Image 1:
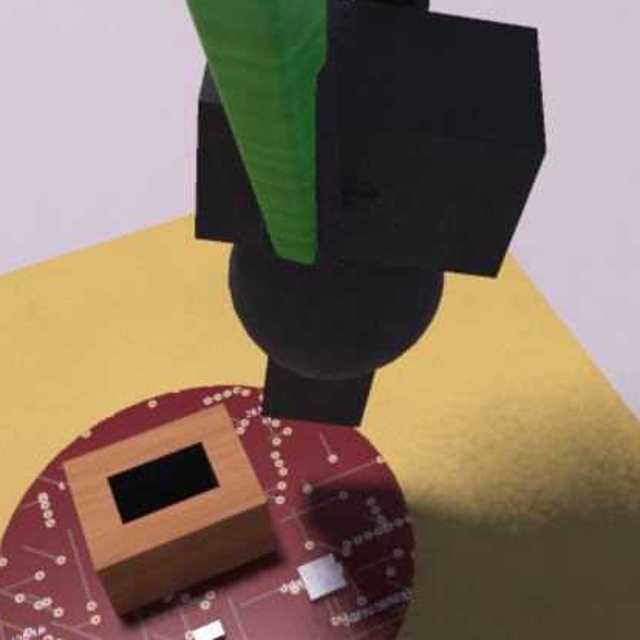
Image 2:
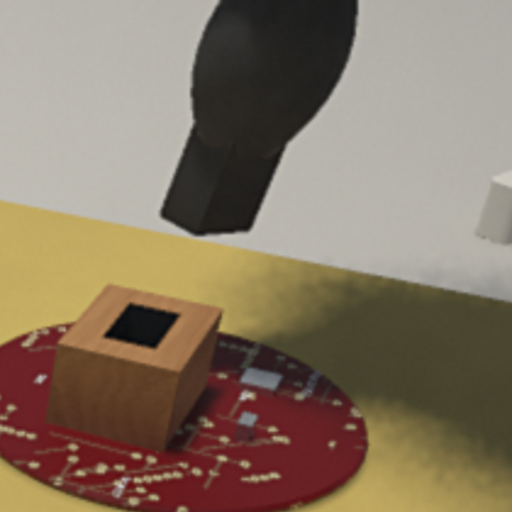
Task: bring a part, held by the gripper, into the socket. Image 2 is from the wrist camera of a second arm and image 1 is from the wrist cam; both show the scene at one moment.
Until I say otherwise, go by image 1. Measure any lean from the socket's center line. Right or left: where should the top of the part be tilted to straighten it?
left
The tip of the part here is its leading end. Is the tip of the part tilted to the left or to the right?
The tip is tilted to the left.
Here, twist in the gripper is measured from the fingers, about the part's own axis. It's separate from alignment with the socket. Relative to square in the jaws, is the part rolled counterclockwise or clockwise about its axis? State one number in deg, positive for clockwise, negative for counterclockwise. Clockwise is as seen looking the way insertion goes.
-19
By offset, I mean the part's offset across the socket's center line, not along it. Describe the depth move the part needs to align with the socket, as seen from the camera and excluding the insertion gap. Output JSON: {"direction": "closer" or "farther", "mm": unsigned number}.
{"direction": "closer", "mm": 3}
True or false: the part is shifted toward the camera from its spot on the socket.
False
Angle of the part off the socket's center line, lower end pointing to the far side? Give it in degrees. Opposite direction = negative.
+7
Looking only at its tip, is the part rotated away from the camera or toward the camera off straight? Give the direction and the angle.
Away from the camera, 7°
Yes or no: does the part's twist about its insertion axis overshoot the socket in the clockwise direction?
Yes
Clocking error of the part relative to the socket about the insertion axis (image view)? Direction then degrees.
CW 27 deg
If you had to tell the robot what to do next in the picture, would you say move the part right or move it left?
I'd say move it left.
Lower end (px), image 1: (312, 398)
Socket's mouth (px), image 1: (163, 481)
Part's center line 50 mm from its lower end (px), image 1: (353, 194)
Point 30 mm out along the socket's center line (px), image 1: (126, 371)
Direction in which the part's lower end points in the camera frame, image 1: [-0.16, 0.59, 0.79]
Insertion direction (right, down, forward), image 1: [0.02, 0.66, 0.75]
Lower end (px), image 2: (204, 224)
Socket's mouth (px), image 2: (142, 325)
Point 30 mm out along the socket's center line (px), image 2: (173, 165)
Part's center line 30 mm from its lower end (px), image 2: (267, 66)
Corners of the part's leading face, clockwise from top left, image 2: (159, 217), (212, 213), (248, 232), (195, 236)
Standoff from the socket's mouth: 10 mm
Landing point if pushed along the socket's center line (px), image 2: (193, 273)
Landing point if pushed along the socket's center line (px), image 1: (316, 433)
